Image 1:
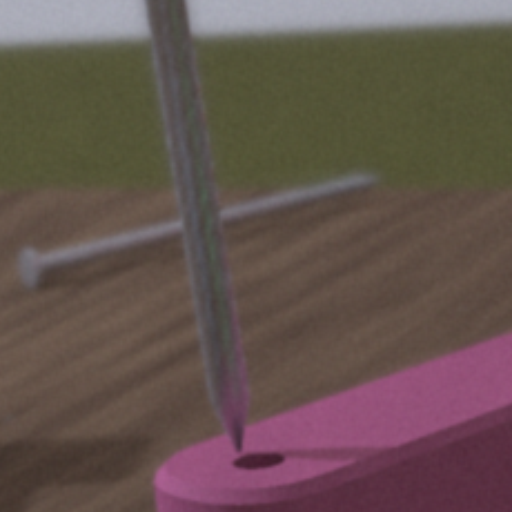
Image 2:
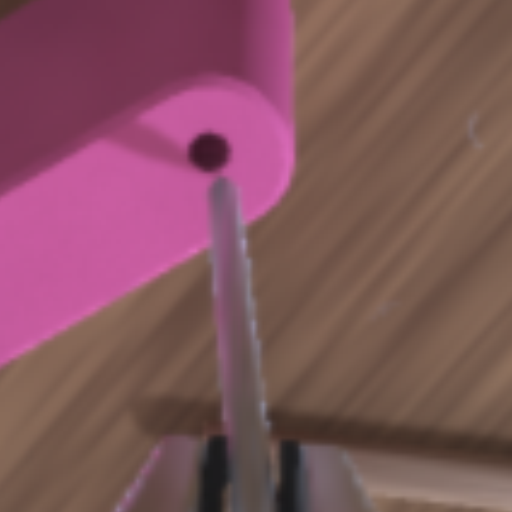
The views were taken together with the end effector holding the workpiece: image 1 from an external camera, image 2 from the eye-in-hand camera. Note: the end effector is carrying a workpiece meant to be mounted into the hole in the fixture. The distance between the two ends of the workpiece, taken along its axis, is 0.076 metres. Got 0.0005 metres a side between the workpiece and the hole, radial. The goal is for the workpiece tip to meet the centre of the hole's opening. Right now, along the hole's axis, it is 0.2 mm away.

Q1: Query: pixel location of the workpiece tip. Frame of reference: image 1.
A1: x=238, y=451
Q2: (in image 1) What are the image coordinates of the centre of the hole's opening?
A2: x=258, y=460
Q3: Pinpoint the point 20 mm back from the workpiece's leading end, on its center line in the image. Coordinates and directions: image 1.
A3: x=199, y=208
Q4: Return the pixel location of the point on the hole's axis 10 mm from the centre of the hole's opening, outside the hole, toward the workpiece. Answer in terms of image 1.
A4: x=244, y=334
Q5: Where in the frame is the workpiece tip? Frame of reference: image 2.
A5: x=221, y=177
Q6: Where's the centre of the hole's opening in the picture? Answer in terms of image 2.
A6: x=209, y=152
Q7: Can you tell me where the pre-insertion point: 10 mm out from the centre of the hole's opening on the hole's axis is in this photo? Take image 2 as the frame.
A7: x=206, y=203
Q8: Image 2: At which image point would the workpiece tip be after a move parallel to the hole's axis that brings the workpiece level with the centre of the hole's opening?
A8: x=221, y=176
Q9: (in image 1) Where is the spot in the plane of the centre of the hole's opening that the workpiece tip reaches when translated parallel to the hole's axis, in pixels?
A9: x=239, y=453
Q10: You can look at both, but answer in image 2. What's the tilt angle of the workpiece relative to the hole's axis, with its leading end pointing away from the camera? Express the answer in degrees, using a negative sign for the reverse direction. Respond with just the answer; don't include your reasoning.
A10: 7
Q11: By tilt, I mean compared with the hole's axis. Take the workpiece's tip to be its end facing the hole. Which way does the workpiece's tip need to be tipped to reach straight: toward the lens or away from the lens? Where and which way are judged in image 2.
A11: Toward the lens, by 7°.
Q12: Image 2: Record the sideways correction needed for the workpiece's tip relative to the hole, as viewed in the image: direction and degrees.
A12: Right, 3°
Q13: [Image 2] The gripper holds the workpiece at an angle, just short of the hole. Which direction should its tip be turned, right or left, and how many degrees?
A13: Right, 3 degrees
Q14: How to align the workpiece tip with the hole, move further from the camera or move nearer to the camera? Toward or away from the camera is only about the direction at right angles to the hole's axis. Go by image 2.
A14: nearer
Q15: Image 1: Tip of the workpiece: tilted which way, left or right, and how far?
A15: 2° to the right
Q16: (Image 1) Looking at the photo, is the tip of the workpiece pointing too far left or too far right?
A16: It's pointing too far right.
